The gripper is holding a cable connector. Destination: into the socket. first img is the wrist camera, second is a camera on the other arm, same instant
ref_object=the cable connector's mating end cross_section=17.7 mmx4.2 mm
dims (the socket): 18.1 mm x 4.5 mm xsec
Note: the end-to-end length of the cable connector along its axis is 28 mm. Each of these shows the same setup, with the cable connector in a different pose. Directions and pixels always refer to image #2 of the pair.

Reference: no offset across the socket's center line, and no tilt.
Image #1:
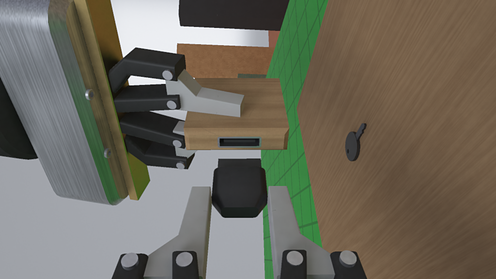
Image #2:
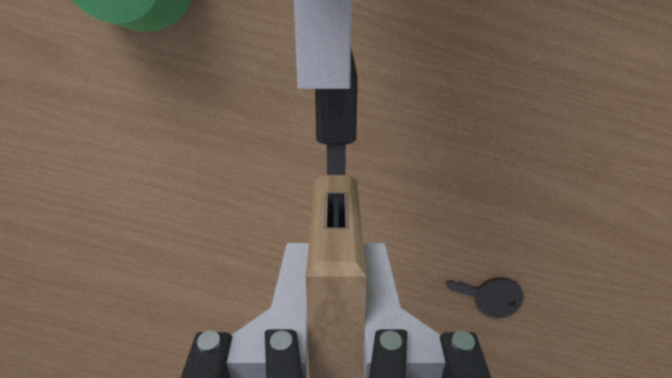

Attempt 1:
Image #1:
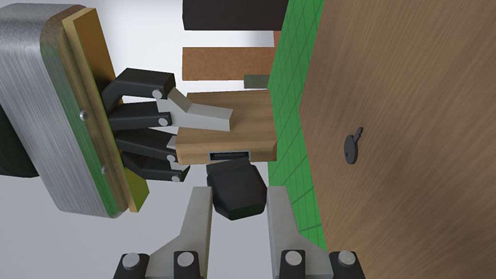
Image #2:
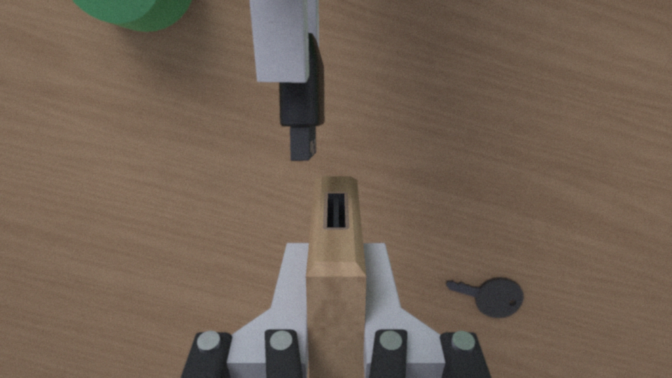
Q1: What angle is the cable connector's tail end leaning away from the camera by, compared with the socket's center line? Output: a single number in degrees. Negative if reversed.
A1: 17

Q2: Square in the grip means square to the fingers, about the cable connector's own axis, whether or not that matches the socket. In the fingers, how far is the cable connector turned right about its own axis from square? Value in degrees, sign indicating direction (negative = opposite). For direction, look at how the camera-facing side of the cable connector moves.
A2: 0
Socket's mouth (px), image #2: [336, 209]
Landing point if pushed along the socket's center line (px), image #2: [306, 209]
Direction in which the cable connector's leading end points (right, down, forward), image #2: [0.01, 0.99, 0.17]
